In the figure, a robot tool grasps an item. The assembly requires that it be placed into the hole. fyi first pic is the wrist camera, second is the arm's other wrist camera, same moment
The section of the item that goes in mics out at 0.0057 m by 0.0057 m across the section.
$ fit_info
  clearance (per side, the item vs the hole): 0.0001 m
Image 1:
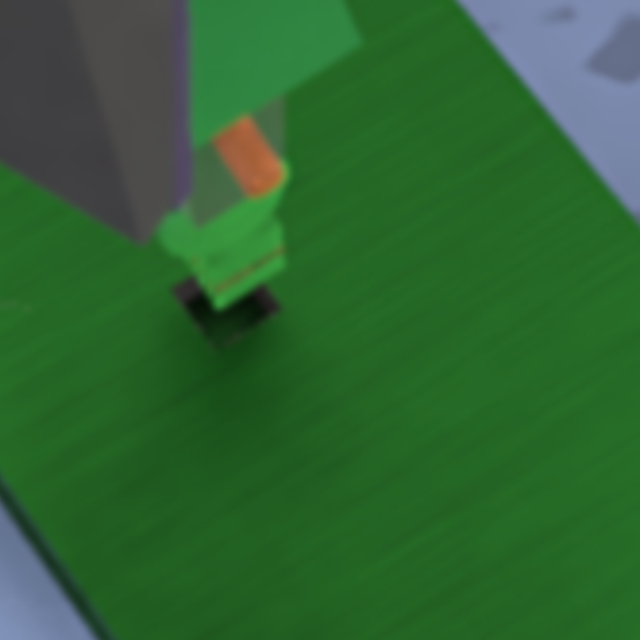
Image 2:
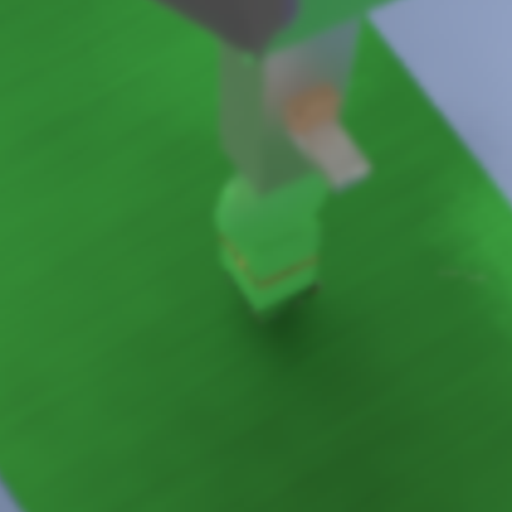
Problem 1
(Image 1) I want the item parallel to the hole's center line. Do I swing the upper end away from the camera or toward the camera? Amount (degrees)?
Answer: 10° away

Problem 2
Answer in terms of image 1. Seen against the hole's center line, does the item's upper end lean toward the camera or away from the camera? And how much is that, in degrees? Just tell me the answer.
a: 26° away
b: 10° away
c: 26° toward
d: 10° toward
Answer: d

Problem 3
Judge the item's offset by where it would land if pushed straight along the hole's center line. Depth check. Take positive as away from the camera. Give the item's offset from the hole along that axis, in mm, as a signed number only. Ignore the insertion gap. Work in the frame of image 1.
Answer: +1

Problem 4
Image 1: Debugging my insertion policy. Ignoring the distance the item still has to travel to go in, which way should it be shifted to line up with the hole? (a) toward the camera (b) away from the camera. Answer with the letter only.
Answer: a

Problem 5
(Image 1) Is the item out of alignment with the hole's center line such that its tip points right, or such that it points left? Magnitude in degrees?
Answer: 4° right

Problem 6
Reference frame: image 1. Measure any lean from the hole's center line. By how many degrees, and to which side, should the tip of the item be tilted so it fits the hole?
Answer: 4° to the left
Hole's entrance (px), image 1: (226, 299)
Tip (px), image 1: (231, 257)
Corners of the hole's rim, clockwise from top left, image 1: (171, 289), (237, 250), (281, 308), (215, 348)
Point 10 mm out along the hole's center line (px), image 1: (227, 226)
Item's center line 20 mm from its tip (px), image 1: (212, 144)
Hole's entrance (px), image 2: (272, 279)
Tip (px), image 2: (267, 274)
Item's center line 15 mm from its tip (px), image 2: (276, 164)
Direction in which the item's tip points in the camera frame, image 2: [-0.06, 0.41, 0.91]
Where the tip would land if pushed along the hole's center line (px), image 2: (268, 292)
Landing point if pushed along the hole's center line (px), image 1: (230, 284)

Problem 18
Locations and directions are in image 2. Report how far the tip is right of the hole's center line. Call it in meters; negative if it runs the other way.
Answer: 0.000
